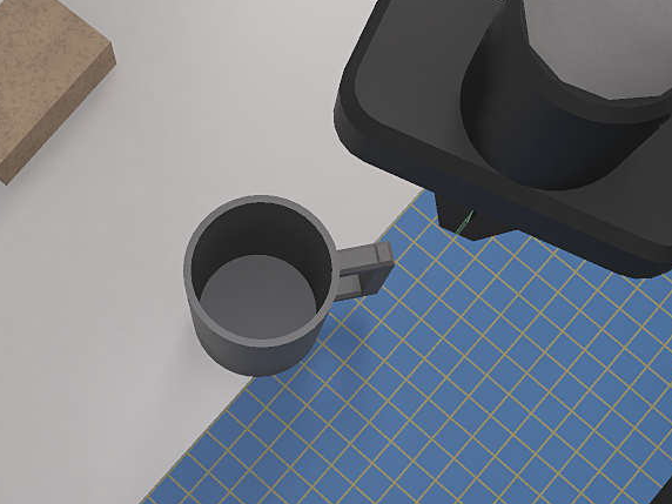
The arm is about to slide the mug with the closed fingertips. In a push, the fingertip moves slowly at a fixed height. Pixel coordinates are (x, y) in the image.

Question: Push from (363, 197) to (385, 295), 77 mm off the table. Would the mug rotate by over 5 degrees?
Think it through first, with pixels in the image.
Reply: In the image, it goes mostly down.
The center of mass is at (271, 293). Projected to the push's height, it's at (273, 277).
The push's line passes right of the center of mass.
Pushing down, right of the center of mass, turns it clockwise.
Answer: Yes.
